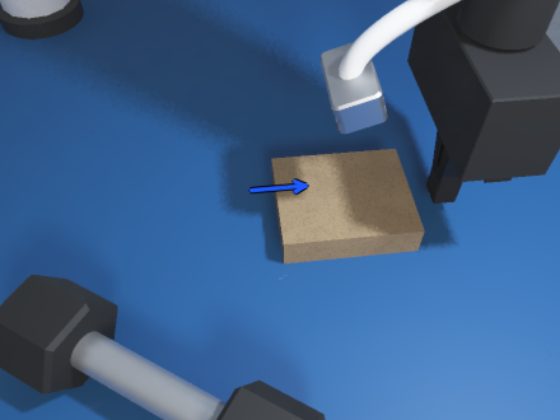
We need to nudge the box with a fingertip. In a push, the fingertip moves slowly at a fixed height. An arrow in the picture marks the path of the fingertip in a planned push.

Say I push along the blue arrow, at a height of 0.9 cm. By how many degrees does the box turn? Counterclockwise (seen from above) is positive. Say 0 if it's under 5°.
-10

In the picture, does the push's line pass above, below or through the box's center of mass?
Above it

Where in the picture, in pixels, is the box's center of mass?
(342, 203)

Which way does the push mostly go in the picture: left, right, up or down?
right
